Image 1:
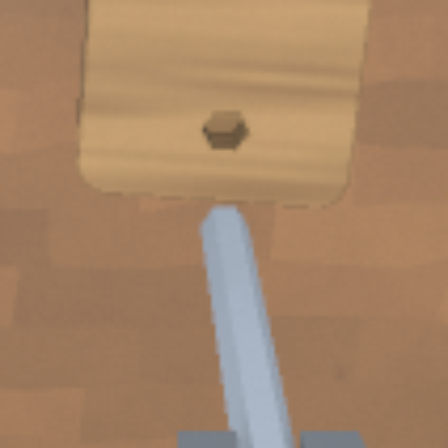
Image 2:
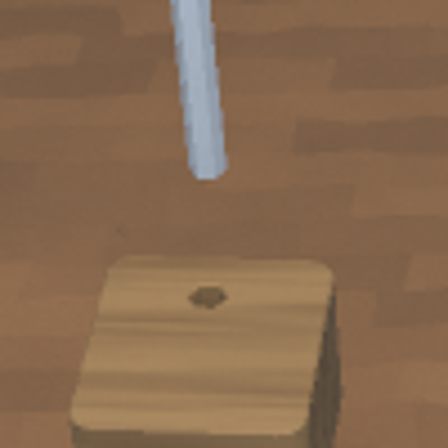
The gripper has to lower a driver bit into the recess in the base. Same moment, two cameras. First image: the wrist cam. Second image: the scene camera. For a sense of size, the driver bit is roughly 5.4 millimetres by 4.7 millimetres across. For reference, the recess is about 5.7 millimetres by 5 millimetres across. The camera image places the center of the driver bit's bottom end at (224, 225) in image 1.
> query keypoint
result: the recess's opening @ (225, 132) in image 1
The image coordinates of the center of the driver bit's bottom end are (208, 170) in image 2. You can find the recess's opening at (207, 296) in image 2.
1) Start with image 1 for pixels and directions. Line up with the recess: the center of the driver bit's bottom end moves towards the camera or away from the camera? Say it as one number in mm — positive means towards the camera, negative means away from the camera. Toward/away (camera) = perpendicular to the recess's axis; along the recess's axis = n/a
+2.9
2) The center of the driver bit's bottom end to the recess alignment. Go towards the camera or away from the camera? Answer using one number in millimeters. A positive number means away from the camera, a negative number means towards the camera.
-2.9
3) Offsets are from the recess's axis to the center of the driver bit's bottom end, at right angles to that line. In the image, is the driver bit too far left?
Yes
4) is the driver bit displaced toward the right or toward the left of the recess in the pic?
toward the left
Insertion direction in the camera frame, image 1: [0.00, -0.29, 0.96]
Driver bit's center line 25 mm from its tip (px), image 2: (193, 27)
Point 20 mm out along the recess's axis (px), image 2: (195, 189)
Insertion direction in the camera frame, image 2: [0.02, 0.75, 0.66]
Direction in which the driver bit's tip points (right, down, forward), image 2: [0.02, 0.75, 0.66]
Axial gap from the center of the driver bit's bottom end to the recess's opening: 20.9 mm
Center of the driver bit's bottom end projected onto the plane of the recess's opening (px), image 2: (220, 281)
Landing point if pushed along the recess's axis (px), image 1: (211, 157)
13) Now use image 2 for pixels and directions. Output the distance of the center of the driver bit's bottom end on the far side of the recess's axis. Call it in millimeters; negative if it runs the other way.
+3.1
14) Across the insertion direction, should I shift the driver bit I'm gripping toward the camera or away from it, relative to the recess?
I should shift it toward the camera.
